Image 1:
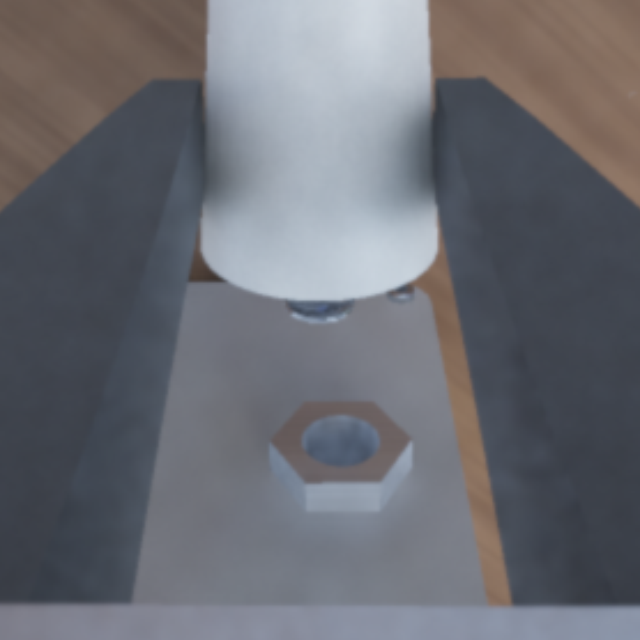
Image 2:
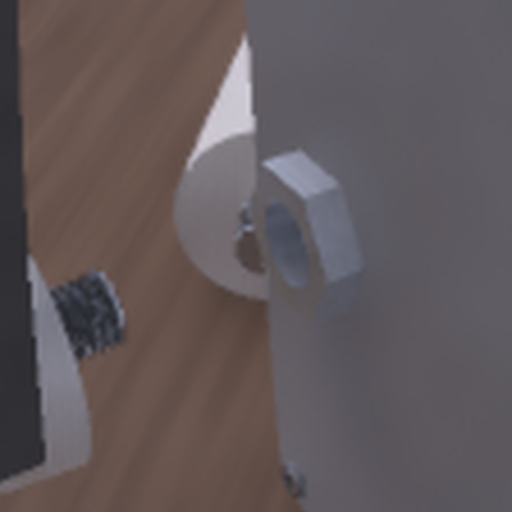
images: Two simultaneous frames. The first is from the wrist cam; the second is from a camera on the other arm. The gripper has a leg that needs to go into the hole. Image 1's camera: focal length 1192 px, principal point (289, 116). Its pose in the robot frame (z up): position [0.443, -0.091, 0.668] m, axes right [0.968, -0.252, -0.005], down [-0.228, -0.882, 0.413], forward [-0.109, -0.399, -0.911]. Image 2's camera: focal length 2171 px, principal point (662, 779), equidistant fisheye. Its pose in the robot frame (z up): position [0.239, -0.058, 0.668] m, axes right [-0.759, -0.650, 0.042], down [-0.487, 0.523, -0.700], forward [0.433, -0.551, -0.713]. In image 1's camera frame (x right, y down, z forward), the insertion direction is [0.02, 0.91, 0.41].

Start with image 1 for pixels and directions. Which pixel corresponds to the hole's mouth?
(340, 440)

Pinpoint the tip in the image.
(319, 305)

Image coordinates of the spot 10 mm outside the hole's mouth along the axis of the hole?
(340, 385)

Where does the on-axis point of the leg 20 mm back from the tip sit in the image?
(318, 174)

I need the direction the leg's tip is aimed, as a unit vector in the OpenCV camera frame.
[0.01, 0.93, 0.37]

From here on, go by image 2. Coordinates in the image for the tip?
(110, 306)

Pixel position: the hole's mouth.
(286, 244)

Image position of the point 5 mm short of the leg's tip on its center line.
(72, 322)

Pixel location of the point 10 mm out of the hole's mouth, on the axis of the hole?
(214, 269)

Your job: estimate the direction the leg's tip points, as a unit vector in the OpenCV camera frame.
[0.81, -0.42, 0.40]

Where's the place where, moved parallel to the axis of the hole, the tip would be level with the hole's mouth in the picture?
(297, 240)

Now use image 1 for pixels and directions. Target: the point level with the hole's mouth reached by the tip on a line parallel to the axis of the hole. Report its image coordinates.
(320, 449)

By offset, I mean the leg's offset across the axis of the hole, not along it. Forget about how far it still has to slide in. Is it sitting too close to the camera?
Yes

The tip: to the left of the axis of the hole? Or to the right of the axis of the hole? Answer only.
left

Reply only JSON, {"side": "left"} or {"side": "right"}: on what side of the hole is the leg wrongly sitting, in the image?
{"side": "left"}

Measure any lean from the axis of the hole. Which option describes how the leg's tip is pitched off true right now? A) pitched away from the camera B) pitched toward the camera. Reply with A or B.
B

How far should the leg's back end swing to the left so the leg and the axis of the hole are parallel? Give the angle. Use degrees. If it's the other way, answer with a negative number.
0
